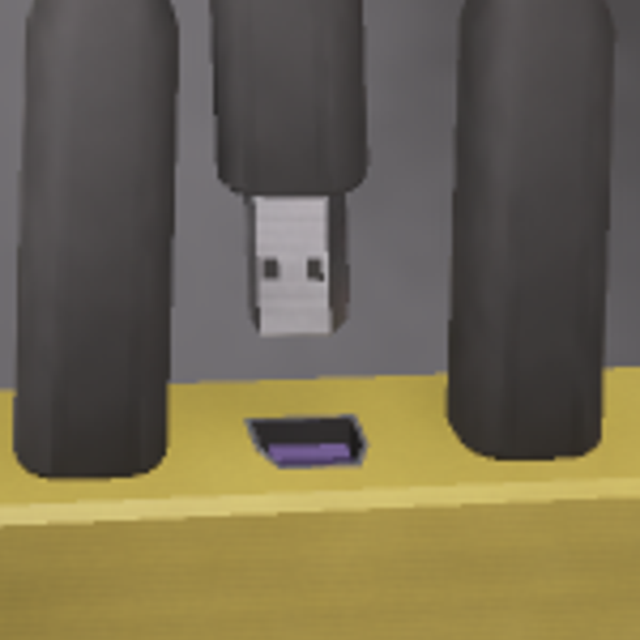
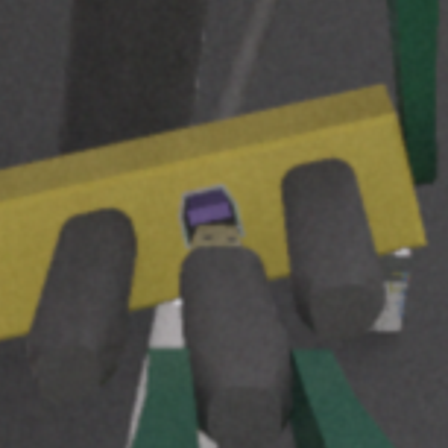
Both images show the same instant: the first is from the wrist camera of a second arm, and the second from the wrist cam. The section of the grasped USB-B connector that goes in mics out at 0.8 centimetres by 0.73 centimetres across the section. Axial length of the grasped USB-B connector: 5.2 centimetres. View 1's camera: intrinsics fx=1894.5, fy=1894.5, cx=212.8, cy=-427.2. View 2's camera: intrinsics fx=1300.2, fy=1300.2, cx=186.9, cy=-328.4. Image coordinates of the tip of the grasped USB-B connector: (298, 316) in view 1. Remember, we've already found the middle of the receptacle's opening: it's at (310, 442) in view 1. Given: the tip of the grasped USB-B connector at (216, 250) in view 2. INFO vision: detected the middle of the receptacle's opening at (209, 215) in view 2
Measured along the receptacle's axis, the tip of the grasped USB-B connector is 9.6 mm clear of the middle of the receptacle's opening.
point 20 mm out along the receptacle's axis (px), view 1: (317, 195)
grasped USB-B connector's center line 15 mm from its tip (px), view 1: (291, 137)
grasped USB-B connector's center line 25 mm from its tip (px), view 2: (228, 318)
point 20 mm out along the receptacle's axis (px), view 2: (207, 272)
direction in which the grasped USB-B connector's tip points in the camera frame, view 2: [-0.04, 0.09, 1.00]
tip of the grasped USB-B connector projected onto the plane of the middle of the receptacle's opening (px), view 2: (217, 224)
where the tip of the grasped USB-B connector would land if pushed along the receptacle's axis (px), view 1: (295, 433)
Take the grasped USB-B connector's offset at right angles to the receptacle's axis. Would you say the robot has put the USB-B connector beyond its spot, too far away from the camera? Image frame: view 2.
Yes
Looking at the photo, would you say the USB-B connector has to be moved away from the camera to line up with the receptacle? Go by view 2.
No
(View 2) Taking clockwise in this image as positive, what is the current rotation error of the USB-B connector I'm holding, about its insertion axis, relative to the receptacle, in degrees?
+15.1°
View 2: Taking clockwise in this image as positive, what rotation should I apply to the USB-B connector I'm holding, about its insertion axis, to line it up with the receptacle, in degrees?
-15.1°
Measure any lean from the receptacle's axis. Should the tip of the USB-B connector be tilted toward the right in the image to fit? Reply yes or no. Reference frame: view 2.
yes
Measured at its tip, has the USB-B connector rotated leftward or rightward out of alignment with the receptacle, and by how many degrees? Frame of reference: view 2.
Leftward, 3.7°
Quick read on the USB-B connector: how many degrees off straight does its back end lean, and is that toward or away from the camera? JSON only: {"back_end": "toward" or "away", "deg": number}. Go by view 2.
{"back_end": "toward", "deg": 4.3}
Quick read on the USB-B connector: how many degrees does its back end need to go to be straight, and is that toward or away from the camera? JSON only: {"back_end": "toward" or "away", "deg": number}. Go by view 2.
{"back_end": "away", "deg": 4.3}
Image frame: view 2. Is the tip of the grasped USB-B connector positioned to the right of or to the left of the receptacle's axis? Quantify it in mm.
1 mm right
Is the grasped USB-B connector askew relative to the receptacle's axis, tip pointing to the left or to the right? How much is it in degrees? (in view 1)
3.8 deg right
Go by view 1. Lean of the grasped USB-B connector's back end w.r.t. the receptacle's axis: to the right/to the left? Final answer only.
left
